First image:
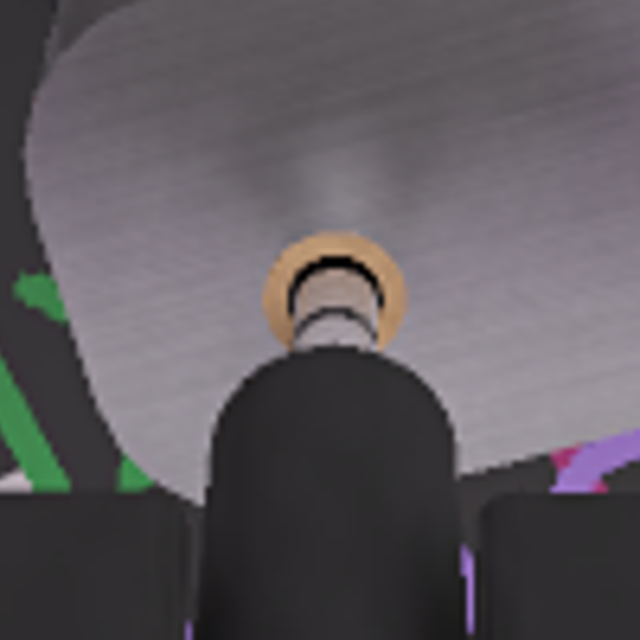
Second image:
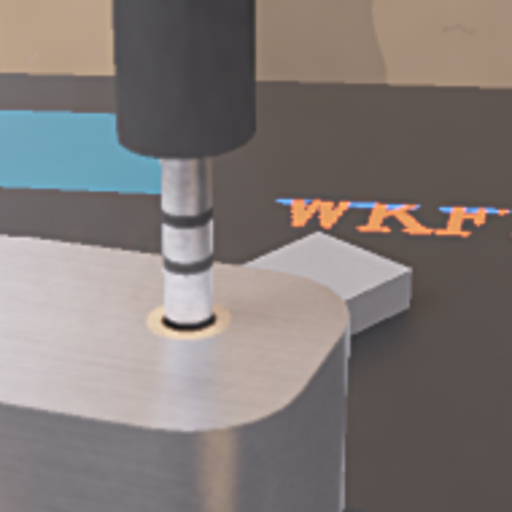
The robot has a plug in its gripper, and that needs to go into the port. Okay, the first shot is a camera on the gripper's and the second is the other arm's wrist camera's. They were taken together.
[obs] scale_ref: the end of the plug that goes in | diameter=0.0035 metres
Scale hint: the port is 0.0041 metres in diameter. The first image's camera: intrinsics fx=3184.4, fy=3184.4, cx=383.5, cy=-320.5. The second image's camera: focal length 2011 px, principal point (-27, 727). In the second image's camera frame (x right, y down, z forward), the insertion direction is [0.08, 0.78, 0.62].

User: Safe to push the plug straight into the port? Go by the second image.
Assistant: Yes. It's lined up and straight, so guide it straight in.
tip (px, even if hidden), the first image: (335, 302)
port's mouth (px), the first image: (335, 299)
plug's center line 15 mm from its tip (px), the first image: (333, 471)
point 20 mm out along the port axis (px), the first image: (332, 535)
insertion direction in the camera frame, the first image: [-0.01, -0.24, 0.97]
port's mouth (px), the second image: (189, 320)
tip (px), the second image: (188, 317)
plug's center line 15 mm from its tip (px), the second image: (185, 118)
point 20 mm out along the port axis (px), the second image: (183, 47)
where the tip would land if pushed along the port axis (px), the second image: (189, 319)
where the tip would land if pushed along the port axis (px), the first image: (335, 300)
